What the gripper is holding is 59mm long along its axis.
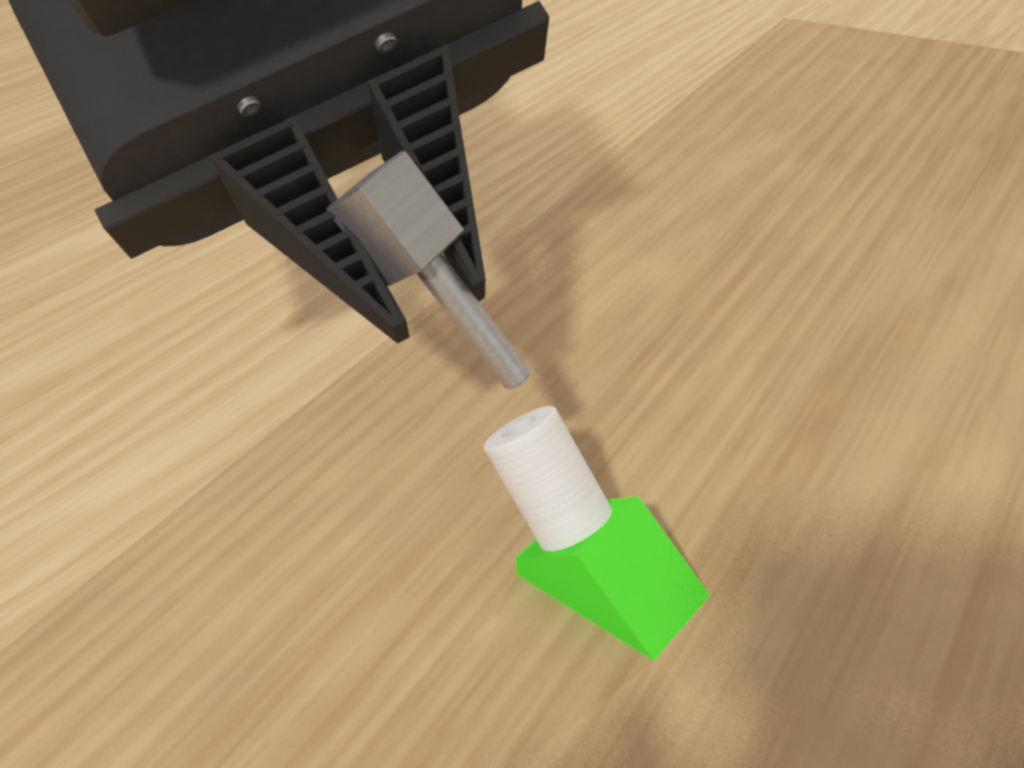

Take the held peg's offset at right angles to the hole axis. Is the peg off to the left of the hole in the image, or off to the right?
It's off to the right.
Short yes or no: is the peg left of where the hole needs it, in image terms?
No
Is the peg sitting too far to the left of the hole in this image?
No
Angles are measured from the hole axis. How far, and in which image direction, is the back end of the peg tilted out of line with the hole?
8° to the left
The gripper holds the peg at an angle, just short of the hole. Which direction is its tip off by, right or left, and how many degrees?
Right, 8 degrees
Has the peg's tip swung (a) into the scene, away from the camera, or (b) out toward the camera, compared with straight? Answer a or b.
a
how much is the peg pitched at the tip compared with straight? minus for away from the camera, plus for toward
-6°
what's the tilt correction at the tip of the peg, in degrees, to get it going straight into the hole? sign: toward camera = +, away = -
+6°
